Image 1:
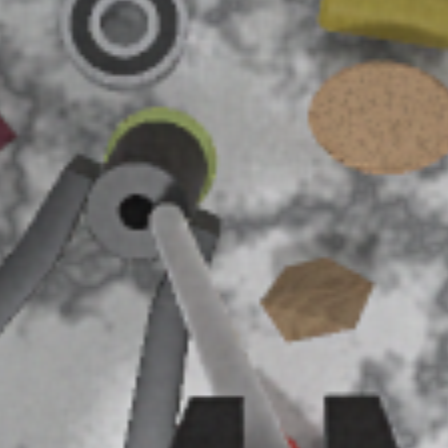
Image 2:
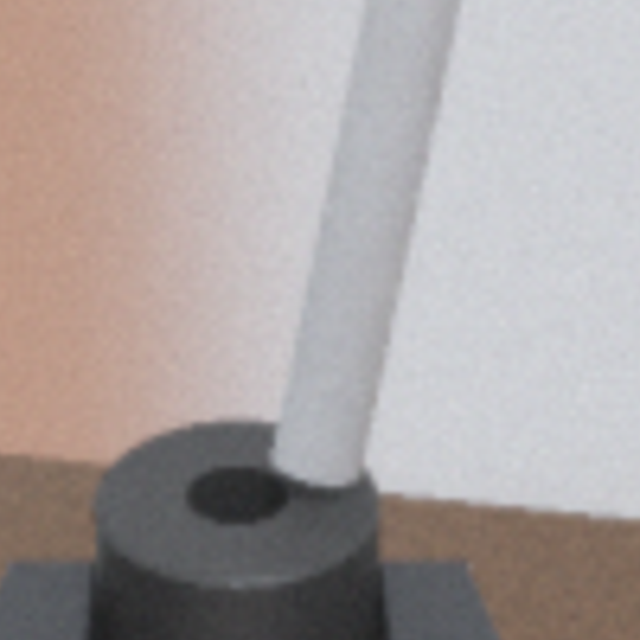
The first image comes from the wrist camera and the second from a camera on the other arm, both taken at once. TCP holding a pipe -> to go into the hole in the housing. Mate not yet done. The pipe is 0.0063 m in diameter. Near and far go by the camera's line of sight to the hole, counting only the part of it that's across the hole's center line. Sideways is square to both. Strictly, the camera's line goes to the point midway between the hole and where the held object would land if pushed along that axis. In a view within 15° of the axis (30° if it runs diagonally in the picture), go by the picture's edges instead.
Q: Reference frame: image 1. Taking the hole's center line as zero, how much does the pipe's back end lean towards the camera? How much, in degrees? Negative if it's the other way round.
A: +11

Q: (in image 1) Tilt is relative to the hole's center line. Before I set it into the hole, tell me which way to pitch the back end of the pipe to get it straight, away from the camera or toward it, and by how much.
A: Away from the camera by 11°

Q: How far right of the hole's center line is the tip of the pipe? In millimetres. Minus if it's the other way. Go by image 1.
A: +5.5

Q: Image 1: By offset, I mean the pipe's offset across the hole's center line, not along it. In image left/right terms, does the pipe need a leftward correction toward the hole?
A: Yes

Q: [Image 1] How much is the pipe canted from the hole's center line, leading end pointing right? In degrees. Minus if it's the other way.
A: -11

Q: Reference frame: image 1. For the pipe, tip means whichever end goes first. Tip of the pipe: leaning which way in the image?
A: Left

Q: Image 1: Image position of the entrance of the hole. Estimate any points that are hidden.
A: (137, 212)

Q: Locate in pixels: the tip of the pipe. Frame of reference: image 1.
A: (166, 220)

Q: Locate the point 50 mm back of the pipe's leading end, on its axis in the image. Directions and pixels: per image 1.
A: (200, 302)

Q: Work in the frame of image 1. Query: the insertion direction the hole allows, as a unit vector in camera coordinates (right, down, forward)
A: [0.04, -0.25, 0.97]

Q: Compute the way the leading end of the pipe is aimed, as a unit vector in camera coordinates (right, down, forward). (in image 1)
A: [-0.20, -0.16, 0.97]

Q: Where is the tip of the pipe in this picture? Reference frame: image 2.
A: (316, 465)

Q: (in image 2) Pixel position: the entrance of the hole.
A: (237, 494)

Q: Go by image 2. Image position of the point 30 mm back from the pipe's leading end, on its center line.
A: (403, 48)

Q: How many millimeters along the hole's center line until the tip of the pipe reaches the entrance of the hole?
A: 1.4 mm

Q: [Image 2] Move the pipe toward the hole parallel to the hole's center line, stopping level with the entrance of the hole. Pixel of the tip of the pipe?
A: (316, 482)

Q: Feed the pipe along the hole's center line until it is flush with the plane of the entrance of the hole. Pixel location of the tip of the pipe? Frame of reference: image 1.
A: (167, 217)

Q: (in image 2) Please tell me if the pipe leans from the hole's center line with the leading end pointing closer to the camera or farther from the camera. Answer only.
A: closer

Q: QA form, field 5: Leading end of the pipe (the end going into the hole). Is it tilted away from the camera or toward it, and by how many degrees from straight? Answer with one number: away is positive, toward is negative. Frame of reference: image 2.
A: -11°
